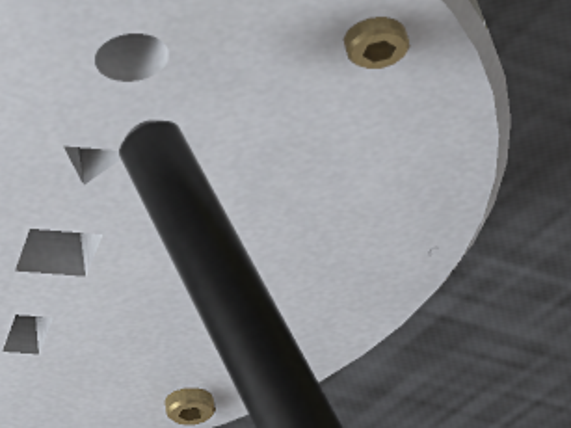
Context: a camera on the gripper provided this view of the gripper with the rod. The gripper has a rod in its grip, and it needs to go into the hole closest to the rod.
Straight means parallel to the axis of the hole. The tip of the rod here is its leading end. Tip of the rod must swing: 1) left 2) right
2
